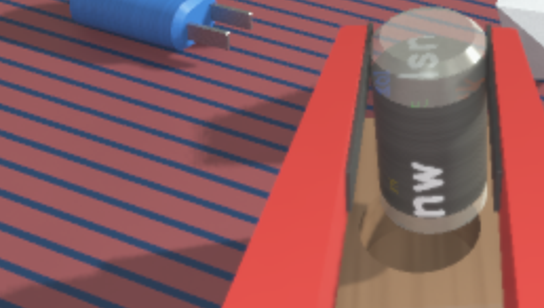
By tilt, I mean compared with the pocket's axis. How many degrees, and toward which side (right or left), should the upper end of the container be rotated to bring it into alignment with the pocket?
3° to the right
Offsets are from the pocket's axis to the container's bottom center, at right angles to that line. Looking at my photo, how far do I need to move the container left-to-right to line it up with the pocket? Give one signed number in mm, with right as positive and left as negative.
-2.7 mm
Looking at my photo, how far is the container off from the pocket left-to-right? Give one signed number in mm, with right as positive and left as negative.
+2.7 mm
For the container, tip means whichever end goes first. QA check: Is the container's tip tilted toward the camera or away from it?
The tip is tilted 2° away from the camera.
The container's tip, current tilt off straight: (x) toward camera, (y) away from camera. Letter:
y
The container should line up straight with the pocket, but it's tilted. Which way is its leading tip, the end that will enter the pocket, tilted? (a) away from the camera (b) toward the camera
a
